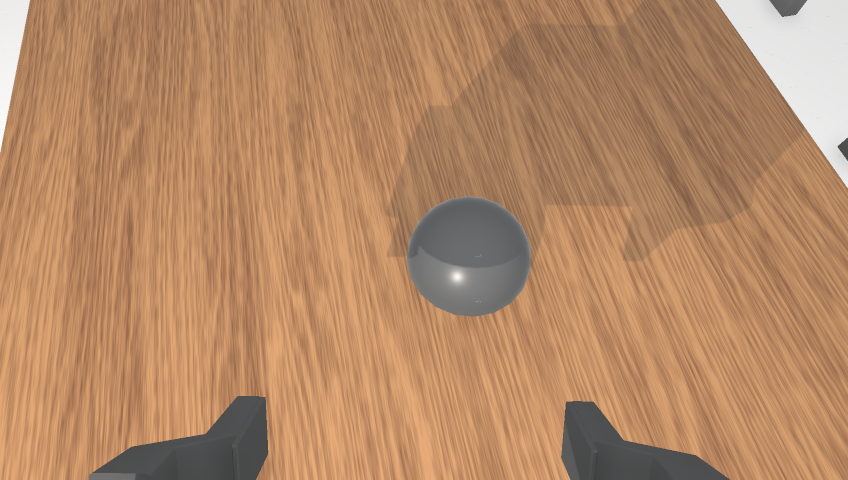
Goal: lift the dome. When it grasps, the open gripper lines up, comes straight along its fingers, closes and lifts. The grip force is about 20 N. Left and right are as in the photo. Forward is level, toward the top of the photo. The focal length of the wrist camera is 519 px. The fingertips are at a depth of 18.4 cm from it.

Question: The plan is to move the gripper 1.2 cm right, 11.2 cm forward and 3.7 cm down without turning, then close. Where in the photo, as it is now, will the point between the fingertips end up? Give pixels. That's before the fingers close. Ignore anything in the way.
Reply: (439, 209)

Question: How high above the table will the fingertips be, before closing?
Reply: 2.8 cm

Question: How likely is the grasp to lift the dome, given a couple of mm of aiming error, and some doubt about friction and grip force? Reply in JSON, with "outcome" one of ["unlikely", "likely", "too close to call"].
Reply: {"outcome": "unlikely"}

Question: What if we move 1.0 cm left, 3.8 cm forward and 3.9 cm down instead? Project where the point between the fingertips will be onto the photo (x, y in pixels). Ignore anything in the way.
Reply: (394, 351)

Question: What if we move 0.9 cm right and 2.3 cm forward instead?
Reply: (441, 362)

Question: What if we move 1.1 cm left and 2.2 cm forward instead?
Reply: (386, 364)
